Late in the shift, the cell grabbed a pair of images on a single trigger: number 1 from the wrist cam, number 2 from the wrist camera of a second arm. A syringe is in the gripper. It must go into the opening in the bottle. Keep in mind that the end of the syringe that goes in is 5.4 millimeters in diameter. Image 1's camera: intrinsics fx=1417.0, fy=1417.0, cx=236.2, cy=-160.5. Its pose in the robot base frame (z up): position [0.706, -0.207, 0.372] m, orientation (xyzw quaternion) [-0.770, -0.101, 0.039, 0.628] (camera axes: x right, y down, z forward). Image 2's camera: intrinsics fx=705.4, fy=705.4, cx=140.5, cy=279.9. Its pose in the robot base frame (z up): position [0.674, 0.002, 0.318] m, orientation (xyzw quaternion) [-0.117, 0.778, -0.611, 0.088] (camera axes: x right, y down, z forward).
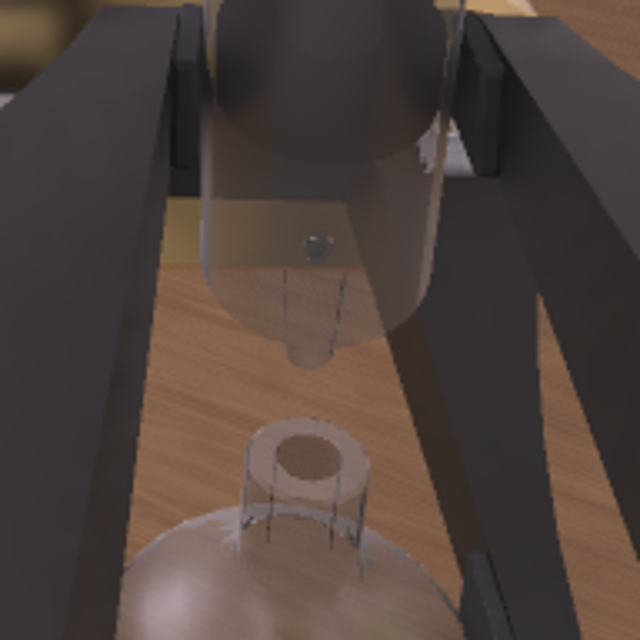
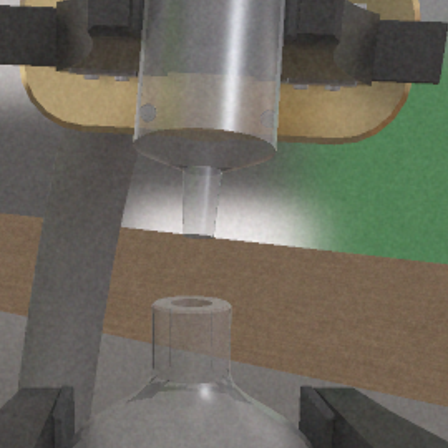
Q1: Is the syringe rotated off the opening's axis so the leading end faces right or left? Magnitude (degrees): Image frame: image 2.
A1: Left, 3.5 degrees

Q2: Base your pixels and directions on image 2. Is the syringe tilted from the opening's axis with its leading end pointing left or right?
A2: Left

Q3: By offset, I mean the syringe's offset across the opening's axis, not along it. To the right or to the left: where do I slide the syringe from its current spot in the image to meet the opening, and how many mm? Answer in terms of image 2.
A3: To the left, 1 mm

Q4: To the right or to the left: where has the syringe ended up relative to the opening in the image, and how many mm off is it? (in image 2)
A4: To the right, 1 mm

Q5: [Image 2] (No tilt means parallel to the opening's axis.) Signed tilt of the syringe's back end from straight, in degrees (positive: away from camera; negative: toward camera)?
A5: +14.7°

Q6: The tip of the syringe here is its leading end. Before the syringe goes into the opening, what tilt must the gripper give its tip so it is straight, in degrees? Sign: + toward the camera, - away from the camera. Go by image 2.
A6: -14.7°

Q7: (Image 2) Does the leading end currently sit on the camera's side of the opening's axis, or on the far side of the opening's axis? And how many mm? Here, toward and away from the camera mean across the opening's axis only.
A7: Camera's side, 2 mm
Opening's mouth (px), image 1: [308, 457]
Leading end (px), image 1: [308, 349]
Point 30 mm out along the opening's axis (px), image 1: [342, 161]
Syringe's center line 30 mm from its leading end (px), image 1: [326, 95]
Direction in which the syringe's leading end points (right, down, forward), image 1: [-0.02, 0.86, 0.51]
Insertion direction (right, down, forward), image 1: [-0.08, 0.96, 0.28]
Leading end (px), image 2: [197, 236]
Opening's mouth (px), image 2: [191, 302]
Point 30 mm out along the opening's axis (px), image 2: [193, 86]
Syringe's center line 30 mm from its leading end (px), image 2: [212, 27]
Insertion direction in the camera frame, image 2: [0.00, 0.99, 0.16]
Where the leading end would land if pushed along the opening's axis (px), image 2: [197, 305]
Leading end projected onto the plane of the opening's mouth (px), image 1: [298, 440]
